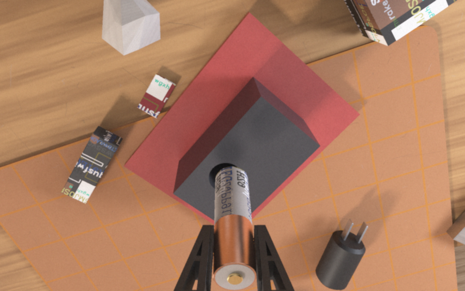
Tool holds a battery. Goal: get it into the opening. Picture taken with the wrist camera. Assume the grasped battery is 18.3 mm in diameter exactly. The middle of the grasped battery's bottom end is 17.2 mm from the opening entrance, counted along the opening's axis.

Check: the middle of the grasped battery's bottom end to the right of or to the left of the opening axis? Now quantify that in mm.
right, 3.6 mm
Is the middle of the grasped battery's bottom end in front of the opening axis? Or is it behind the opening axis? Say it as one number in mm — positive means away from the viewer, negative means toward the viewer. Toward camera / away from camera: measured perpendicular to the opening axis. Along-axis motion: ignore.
-8.7
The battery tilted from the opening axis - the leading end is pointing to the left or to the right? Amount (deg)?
right, 2°
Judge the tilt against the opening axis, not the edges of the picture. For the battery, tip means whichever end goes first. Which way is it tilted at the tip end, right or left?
right
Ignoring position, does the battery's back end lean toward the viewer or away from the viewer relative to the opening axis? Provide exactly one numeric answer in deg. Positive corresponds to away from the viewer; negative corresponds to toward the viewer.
+8
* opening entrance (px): [225, 177]
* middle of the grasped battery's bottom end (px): [231, 179]
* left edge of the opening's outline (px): [208, 179]
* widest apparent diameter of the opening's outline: 33 px
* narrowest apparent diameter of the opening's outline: 29 px
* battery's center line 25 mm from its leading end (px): [232, 210]
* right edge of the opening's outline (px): [242, 176]
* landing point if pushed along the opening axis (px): [230, 164]
